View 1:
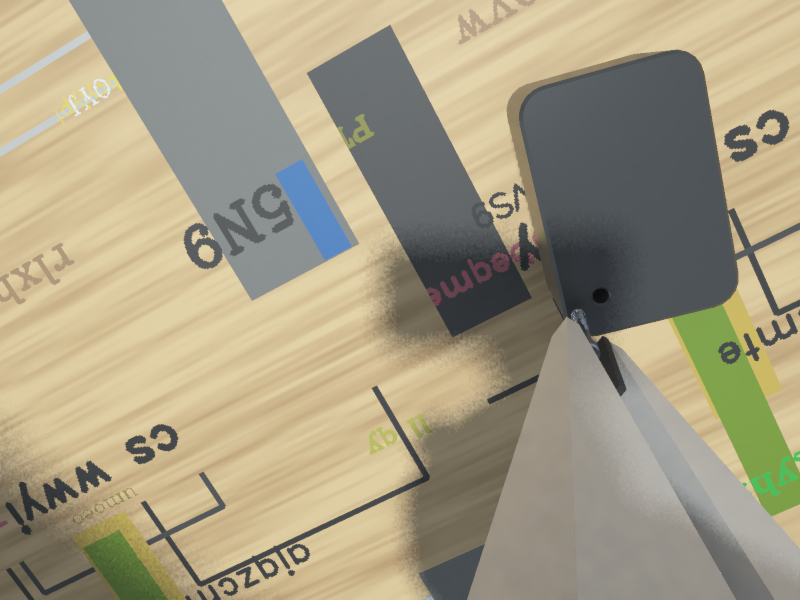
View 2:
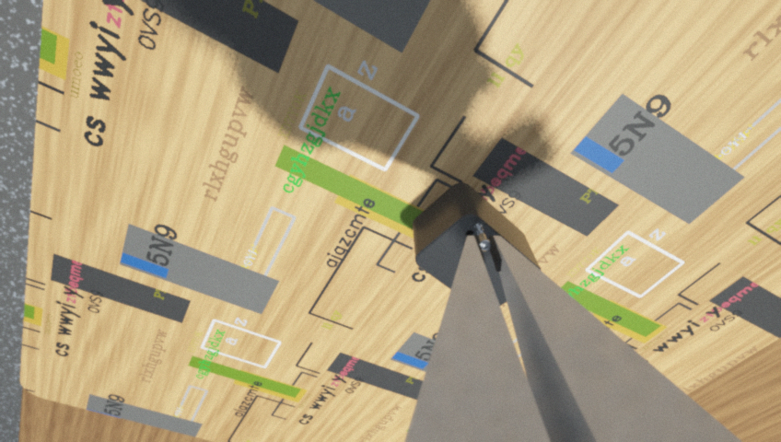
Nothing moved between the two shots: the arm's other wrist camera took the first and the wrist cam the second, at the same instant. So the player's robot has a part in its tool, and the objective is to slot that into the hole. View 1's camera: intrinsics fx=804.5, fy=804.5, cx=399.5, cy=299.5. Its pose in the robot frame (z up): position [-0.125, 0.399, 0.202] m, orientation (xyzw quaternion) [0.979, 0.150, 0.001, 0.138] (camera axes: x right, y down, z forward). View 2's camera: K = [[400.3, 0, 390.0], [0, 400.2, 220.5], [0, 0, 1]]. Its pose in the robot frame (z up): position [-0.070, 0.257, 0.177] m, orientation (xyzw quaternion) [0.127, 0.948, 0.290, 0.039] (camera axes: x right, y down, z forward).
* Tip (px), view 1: (577, 314)
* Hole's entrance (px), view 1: (601, 296)
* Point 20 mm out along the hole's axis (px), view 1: (622, 324)
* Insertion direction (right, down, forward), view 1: [0.04, -0.27, 0.96]
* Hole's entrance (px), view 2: (469, 233)
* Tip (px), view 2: (478, 226)
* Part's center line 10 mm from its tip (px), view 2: (482, 237)
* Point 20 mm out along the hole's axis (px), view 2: (478, 263)
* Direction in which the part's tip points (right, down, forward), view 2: [0.05, -0.42, 0.91]
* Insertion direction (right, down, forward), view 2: [0.00, -0.56, 0.83]
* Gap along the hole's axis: 3 mm
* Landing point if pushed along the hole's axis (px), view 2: (477, 223)
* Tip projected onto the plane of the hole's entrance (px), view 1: (575, 311)
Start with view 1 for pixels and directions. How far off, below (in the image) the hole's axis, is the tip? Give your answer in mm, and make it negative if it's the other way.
3
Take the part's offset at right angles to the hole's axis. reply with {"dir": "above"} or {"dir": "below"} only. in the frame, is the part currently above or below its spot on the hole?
{"dir": "below"}
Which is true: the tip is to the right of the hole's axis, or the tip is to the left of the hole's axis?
Left
